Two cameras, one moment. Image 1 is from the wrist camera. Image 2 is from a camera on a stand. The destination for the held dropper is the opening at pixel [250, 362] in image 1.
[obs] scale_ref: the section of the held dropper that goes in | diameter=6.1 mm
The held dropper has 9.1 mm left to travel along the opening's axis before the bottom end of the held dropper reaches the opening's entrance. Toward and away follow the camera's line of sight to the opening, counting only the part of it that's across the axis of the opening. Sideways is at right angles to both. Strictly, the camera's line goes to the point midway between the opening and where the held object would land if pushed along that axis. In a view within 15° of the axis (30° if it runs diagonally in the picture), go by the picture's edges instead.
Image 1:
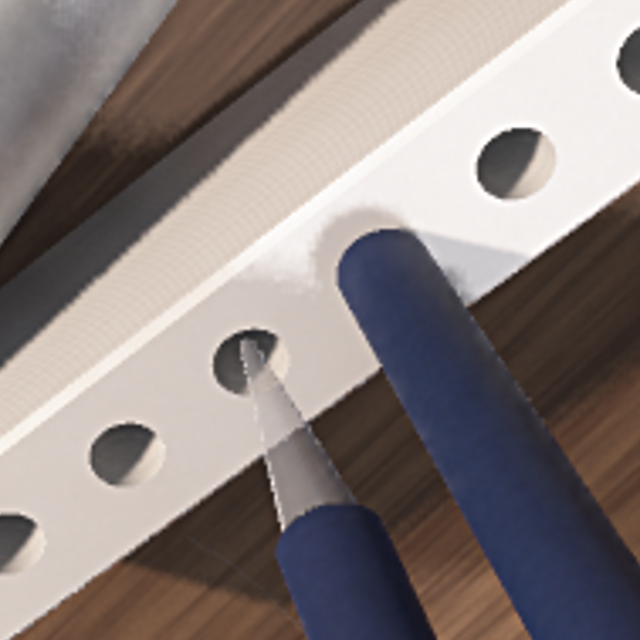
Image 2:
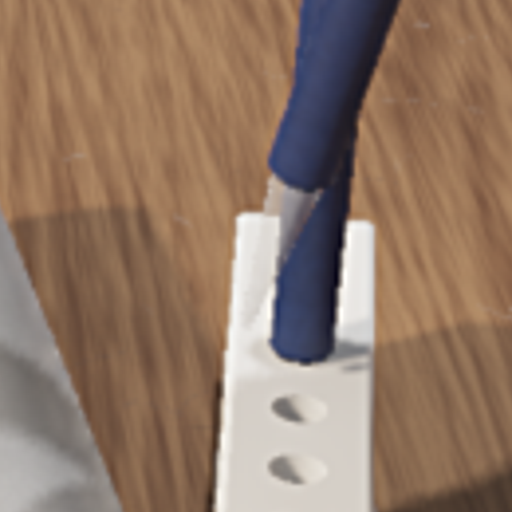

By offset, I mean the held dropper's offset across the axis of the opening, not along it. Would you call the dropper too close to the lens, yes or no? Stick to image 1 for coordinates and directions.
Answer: Yes
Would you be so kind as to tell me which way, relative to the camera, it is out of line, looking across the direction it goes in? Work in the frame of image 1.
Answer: Toward the camera
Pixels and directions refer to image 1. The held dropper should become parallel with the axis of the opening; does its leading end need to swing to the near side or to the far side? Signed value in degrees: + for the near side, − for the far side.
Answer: -13
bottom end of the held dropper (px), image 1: [246, 343]
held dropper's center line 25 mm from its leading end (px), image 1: [345, 576]
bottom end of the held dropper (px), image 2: [245, 325]
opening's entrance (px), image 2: [299, 408]
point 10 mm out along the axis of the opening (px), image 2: [306, 333]
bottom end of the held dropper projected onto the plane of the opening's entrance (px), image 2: [239, 392]
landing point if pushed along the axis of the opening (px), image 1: [224, 291]
